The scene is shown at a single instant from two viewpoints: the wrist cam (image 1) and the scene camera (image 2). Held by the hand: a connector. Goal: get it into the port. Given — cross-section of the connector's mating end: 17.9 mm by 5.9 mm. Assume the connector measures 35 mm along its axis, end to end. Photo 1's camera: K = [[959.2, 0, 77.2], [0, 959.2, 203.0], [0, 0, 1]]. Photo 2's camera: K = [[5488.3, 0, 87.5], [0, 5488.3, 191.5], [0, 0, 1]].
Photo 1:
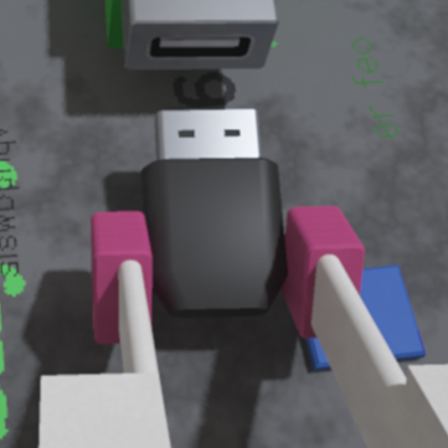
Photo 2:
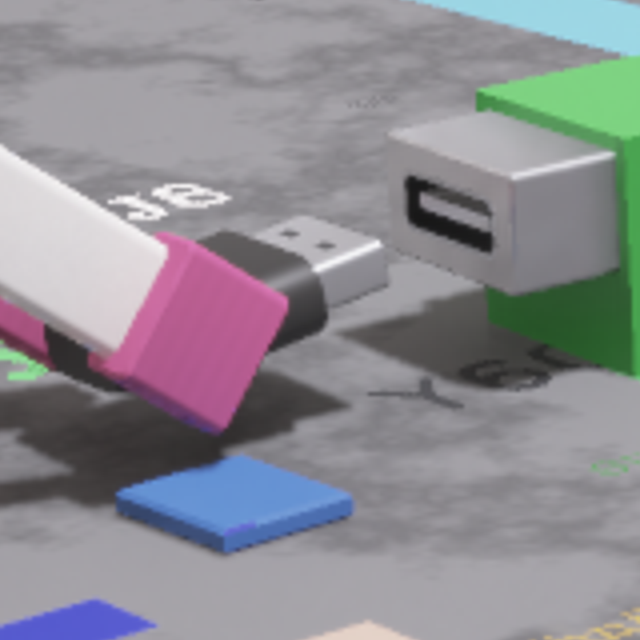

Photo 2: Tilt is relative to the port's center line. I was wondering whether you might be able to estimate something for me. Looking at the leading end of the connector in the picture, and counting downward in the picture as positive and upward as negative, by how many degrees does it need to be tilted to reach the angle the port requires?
+8°
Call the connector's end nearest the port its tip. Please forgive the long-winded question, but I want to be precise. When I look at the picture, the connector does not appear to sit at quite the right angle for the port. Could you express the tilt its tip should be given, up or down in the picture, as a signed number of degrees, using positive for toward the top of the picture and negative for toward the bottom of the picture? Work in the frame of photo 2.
-8°
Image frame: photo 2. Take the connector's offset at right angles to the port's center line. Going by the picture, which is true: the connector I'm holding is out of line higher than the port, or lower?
lower
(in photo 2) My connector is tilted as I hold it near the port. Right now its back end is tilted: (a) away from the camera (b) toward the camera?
a
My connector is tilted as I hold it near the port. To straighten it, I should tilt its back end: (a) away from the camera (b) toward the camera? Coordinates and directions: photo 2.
b
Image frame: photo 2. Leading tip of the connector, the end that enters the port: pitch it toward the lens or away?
Away
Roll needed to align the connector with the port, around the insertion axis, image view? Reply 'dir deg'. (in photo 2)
cw 2
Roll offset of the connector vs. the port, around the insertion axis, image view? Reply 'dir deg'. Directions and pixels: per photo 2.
ccw 2
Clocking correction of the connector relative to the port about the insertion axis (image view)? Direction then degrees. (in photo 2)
CW 2 deg
